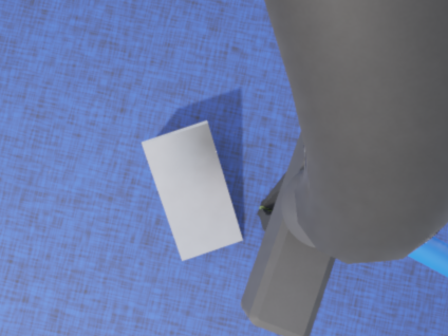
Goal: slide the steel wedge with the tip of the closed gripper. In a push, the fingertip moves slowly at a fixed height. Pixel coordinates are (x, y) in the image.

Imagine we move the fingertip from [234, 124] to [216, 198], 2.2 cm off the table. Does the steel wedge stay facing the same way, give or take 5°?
No.
